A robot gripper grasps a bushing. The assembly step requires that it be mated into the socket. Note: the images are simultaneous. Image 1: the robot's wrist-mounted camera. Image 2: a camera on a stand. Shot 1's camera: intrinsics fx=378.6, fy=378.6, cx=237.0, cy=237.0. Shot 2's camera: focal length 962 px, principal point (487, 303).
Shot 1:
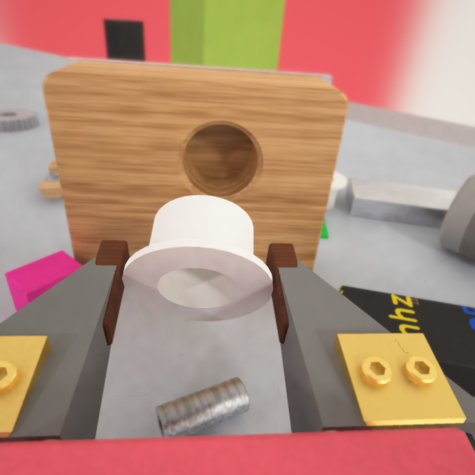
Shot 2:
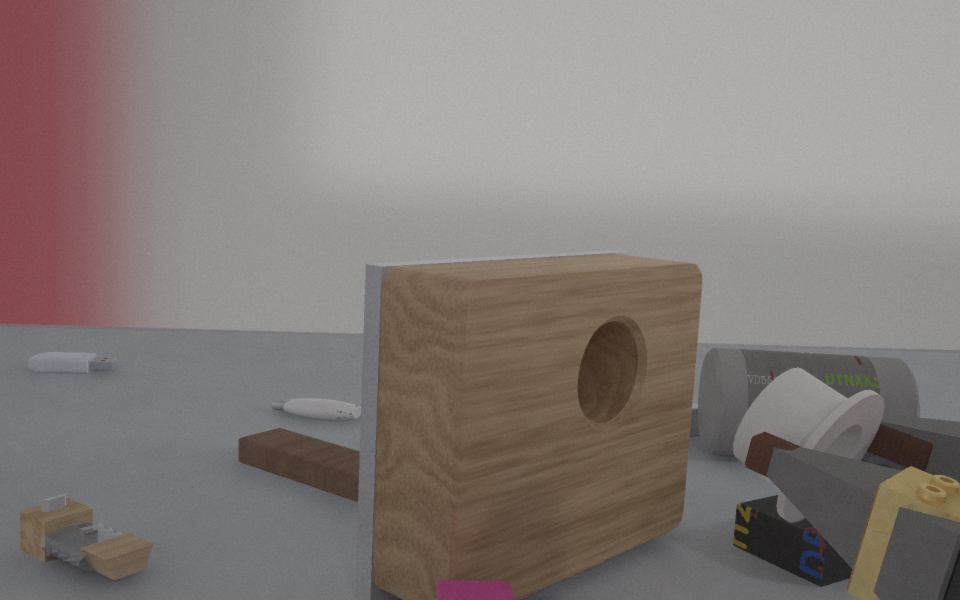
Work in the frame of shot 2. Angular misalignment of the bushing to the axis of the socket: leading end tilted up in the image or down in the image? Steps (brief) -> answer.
Leading end at (770, 414)
10 mm back along its center line: (802, 437)
If it were straight, that would be at (807, 422)
The difference has a component of 15.1 px down in the image
At about 4.07 px/mm, that's 15.1 / 4.07 = 3.7 mm
Its tail end leans asin(3.7 / 10) = 22° that way, so its leading end points up in the image
Answer: Up
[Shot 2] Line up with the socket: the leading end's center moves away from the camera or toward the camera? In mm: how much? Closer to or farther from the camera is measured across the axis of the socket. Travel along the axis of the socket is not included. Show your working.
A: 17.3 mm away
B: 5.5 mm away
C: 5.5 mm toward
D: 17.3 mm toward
Shot 2: leading end at (770, 414), socket at (613, 373)
Shot 1: leading end at (204, 229), socket at (220, 164)
Let g be the gap along the axis, d the offset away from shot 2's camera, and s the offset downward in shot 2
s ≈ 1.4 mm
In shot 2 it looks 40.3 mm out along the axis: 0.83 g + 0.56 d = 40.3
In shot 1 it looks -5.7 mm across the axis (right is positive): 0.94 d - 0.35 s = -5.7
Solving: g = 52.3 mm, d = -5.5 mm
Answer: B
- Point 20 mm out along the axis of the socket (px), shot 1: (221, 184)
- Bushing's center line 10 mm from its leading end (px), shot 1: (201, 258)
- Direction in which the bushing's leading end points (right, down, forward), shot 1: [0.02, -0.80, 0.60]
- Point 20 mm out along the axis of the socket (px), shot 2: (672, 386)
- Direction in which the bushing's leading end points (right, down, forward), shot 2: [-0.63, -0.50, 0.60]
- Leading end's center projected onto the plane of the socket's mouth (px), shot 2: (602, 375)
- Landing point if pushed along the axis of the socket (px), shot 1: (206, 163)
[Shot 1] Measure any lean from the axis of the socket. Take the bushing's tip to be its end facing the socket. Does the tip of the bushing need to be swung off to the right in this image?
No.
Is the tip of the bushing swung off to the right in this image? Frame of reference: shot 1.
Yes.
